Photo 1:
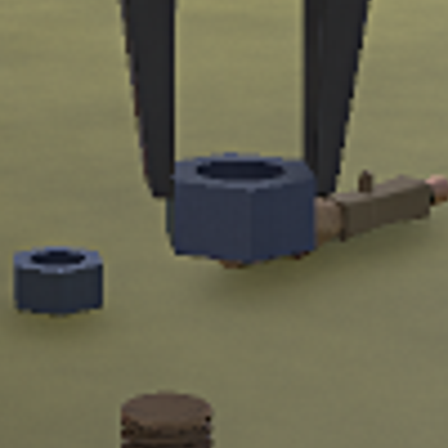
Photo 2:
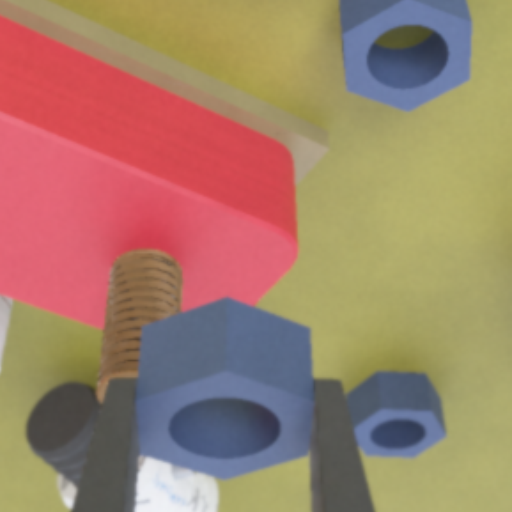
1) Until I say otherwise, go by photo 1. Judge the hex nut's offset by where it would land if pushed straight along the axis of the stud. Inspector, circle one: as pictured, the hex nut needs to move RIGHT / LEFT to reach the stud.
Left
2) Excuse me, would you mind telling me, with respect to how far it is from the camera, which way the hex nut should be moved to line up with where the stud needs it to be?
Nearer the camera
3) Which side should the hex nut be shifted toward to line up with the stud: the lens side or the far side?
the lens side
